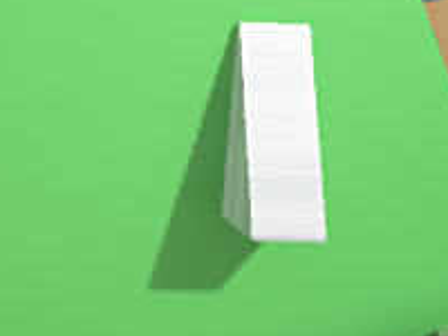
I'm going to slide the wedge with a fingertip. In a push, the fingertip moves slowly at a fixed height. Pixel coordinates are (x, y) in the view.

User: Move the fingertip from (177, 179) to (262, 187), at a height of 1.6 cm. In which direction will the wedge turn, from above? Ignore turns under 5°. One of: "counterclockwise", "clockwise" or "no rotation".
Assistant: counterclockwise
